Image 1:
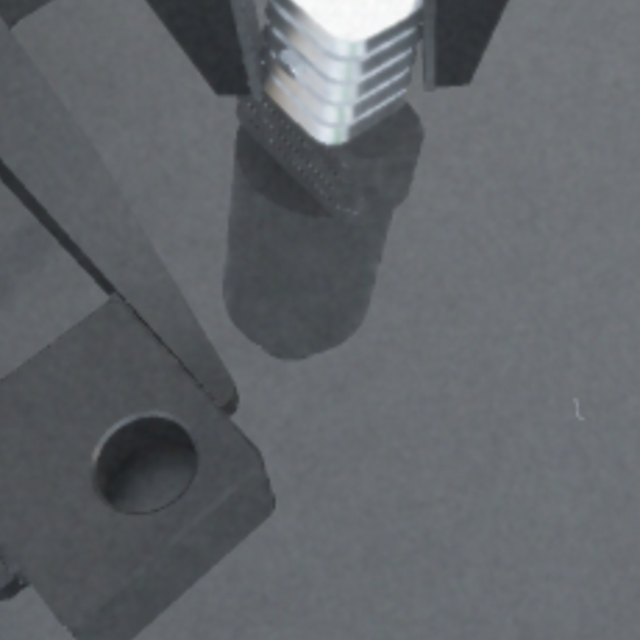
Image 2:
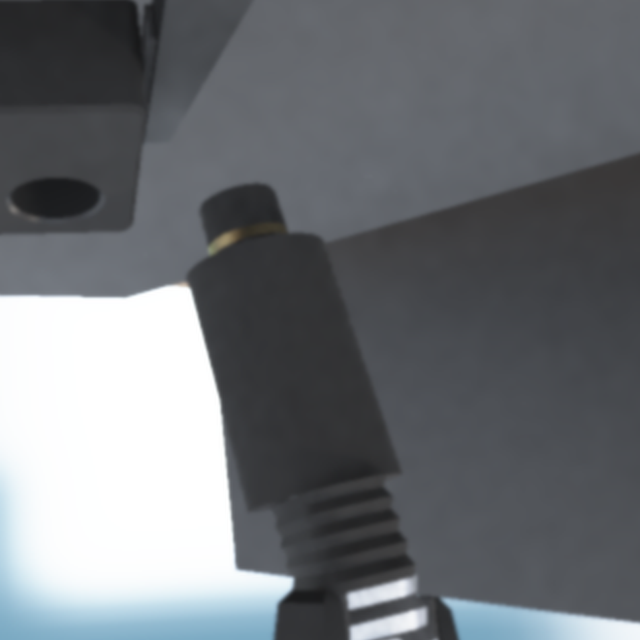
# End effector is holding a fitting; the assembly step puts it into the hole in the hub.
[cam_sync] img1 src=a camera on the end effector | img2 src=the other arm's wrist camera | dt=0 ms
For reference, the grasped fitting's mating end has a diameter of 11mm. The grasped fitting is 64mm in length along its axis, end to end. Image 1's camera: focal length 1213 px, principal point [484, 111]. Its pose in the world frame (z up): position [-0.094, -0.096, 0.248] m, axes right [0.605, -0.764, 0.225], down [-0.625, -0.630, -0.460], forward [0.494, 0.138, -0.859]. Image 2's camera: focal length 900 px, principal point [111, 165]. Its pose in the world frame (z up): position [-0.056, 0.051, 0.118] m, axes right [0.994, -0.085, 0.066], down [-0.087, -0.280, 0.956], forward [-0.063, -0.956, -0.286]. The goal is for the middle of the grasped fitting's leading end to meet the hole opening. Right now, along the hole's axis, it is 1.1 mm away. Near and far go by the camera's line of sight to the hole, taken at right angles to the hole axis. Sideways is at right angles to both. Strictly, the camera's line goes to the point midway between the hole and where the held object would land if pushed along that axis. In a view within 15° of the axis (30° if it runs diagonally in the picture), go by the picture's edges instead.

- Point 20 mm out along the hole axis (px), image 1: [111, 396]
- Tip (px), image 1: [291, 326]
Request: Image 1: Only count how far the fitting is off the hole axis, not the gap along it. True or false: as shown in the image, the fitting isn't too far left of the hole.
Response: True
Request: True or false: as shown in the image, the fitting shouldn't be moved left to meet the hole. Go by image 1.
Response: False
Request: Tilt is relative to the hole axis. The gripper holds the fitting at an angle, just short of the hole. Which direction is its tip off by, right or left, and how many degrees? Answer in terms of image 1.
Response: Left, 11 degrees
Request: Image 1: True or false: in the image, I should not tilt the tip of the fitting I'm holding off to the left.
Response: True
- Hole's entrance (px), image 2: [55, 201]
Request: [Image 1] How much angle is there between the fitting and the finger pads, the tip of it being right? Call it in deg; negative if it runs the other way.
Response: -10
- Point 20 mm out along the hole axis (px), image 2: [57, 339]
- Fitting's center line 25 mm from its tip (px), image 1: [309, 220]
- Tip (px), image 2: [236, 200]
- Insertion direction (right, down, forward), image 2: [-0.04, -0.86, 0.51]
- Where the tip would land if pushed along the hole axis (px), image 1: [292, 330]
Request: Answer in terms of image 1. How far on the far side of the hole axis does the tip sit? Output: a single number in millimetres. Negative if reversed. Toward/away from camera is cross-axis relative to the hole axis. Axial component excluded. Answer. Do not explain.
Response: 10.2
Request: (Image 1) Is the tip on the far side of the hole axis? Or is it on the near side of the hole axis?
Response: Far side
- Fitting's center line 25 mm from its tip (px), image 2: [289, 377]
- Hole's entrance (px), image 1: [145, 461]
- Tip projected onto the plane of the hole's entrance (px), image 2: [235, 193]
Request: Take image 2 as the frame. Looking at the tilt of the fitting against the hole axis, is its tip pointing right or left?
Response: Left
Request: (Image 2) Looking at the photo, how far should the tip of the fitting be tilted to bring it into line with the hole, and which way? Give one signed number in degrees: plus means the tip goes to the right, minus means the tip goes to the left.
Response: 9°
